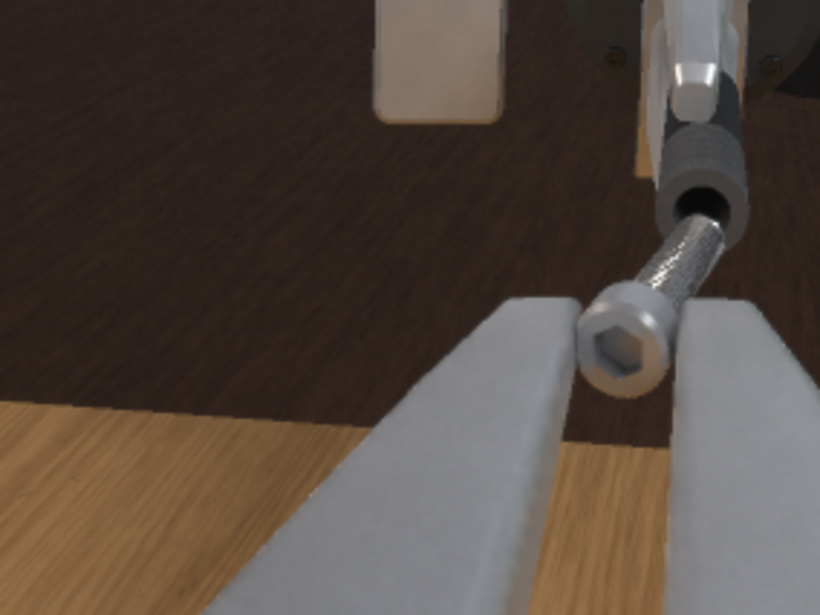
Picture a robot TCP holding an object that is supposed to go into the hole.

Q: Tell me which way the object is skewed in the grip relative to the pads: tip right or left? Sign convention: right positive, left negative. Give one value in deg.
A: 15
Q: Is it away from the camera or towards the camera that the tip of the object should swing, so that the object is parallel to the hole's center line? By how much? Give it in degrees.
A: 1° towards
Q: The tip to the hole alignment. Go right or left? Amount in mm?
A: 0 mm
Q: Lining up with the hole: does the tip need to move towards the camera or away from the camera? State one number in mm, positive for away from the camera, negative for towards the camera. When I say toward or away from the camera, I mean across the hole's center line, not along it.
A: 0
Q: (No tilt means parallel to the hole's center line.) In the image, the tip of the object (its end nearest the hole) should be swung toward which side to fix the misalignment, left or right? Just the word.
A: left
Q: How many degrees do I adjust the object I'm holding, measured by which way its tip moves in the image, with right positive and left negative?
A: -15°
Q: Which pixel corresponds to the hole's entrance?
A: (702, 213)
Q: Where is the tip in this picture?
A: (700, 239)
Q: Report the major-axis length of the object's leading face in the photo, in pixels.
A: 52
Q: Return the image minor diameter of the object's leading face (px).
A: 47
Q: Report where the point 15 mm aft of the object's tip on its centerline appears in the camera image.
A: (661, 292)
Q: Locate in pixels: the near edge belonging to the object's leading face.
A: (700, 214)
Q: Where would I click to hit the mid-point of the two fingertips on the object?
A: (630, 320)
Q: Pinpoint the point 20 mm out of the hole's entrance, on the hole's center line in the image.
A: (701, 286)
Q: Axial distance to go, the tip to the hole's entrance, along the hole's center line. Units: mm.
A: 8 mm
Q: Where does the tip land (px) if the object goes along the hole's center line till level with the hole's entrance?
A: (700, 212)
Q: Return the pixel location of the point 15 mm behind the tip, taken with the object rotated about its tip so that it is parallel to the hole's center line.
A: (699, 298)
